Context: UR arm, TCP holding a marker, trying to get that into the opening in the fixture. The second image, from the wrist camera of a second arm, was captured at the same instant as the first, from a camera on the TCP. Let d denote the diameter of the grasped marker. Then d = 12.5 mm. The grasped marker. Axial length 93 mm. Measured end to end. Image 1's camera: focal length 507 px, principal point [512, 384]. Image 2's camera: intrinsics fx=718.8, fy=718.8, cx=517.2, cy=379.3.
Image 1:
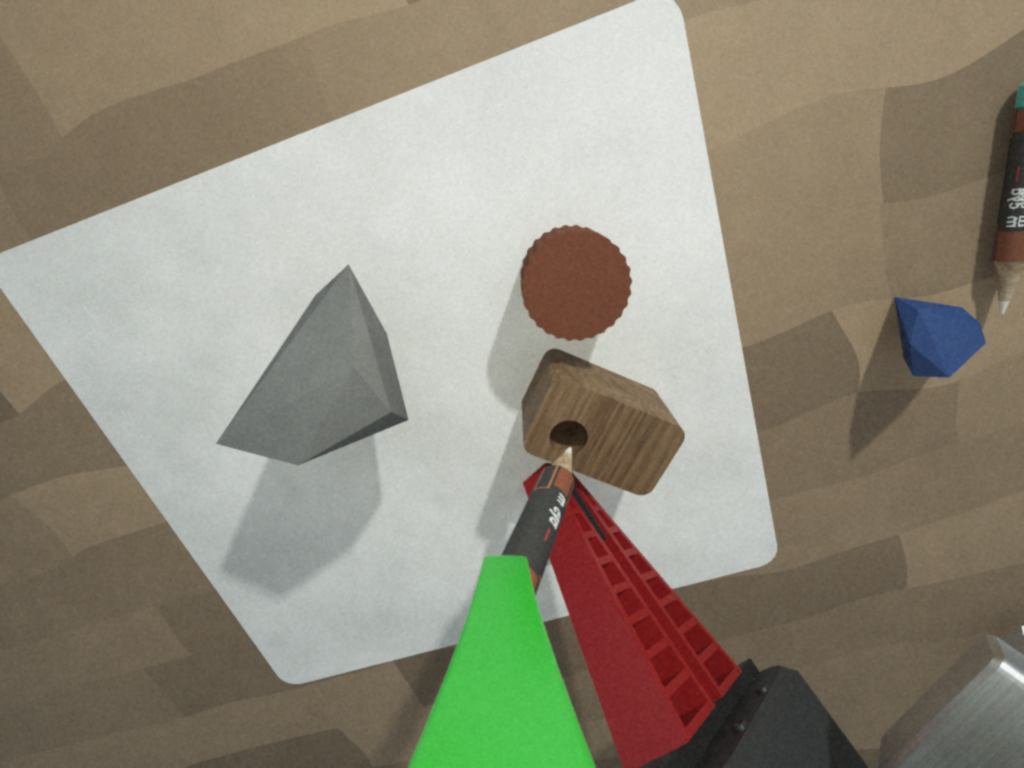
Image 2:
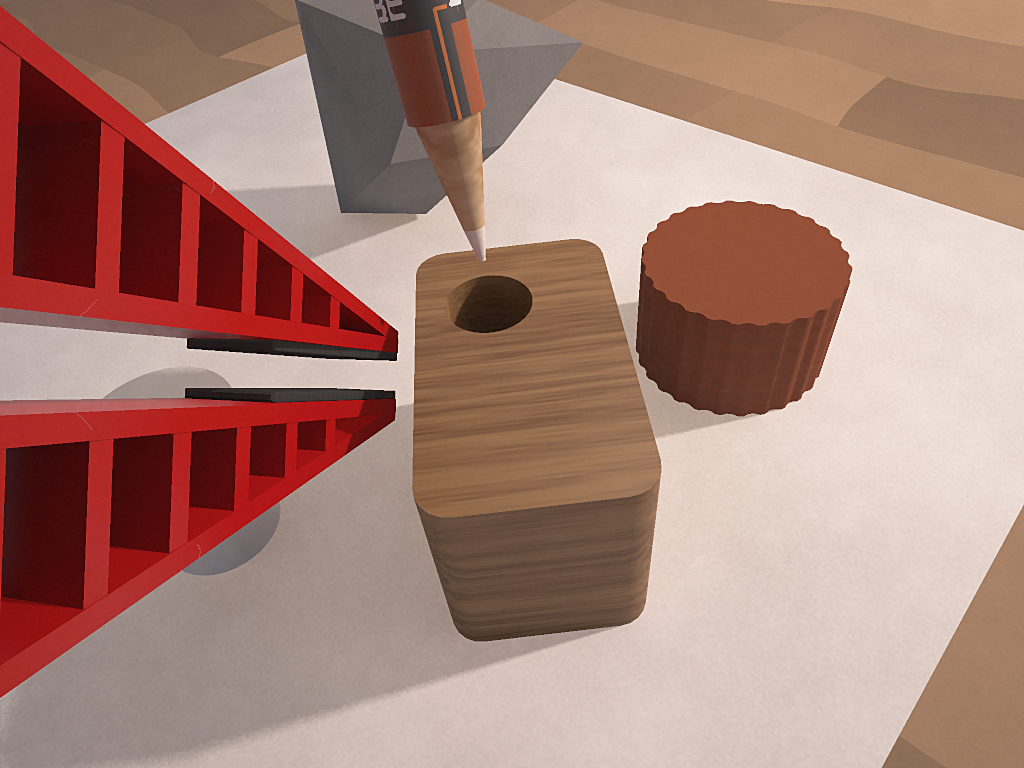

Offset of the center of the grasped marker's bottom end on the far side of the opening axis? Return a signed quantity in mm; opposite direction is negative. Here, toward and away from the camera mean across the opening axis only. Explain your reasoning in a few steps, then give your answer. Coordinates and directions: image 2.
Image 2: leading end at [482, 260], opening at [488, 302]
Image 1: leading end at [569, 448], opening at [568, 437]
Let g be the gap along the axis, d the offset away from image 2's camera, and s the offset to the right in image 2
s ≈ -0.1 mm
In image 2 it looks 7.4 mm out along the axis: 0.76 g + 0.64 d = 7.4
In image 1 it looks 4.3 mm out along the axis: 0.48 g - 0.51 d - 0.72 s = 4.3
Solving: g = 9.3 mm, d = 0.5 mm
Answer: 0.5

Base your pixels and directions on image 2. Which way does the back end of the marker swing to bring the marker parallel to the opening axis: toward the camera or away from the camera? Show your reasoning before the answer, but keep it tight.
If it were straight, the marker would be seen about 53° from end-on
It's seen about 69° from end-on
Its back end leans 69 - 53 = 16° away from the camera, so its leading end points toward the camera
Answer: toward
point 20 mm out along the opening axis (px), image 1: [574, 462]
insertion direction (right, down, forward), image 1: [0.00, -0.37, 0.93]
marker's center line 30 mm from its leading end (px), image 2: [437, 77]
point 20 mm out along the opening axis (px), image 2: [475, 208]
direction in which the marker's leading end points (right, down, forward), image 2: [0.20, 0.84, 0.50]
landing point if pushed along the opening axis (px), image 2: [487, 301]
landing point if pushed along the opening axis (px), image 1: [567, 437]

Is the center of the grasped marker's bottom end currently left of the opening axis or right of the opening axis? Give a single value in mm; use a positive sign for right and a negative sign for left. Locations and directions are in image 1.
-0.4

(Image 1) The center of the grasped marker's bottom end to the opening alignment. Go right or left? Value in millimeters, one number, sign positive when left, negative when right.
-0.4

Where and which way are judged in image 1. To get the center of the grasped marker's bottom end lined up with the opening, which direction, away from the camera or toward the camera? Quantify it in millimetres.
away, 0.1 mm
